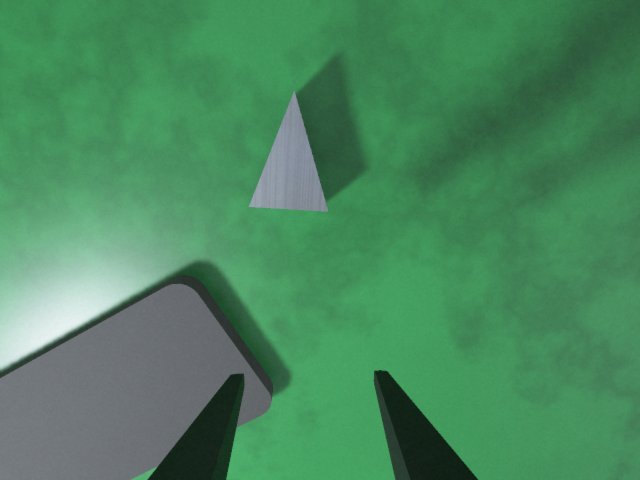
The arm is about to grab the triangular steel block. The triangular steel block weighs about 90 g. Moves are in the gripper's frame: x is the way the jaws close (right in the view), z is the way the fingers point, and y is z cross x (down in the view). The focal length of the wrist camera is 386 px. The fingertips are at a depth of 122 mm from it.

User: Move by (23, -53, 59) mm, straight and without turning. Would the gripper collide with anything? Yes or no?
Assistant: Yes

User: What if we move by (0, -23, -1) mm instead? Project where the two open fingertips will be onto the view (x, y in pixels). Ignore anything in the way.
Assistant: (239, 313) and (377, 311)

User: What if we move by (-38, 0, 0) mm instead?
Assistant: (123, 381) and (255, 378)
